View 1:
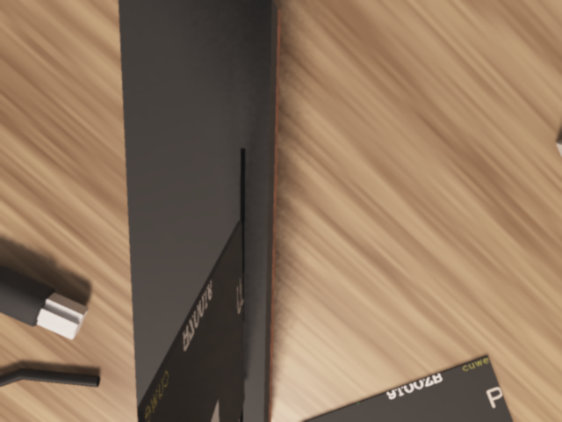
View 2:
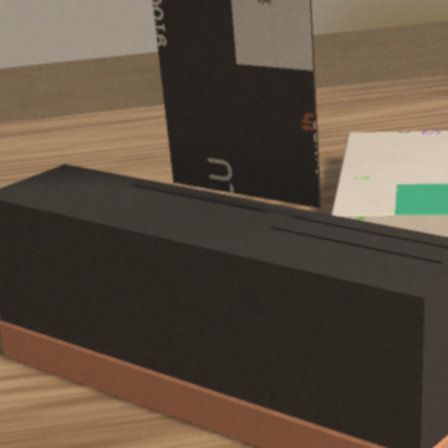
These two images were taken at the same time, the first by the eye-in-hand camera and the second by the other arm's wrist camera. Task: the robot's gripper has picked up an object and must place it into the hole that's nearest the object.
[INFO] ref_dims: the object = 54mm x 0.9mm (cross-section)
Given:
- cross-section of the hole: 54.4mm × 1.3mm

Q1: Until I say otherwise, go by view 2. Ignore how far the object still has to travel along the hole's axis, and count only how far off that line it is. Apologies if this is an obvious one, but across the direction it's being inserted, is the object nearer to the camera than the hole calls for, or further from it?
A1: nearer
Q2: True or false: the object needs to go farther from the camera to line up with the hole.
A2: True
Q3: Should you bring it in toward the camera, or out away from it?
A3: Out away from it
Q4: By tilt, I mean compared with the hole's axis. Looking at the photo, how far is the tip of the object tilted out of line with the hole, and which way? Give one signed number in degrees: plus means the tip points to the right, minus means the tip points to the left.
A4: 2°
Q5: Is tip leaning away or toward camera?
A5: away
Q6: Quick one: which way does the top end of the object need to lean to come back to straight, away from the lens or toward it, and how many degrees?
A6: Away from the lens, 2°
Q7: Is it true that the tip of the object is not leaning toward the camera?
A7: Yes
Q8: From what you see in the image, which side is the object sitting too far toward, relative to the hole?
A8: The right
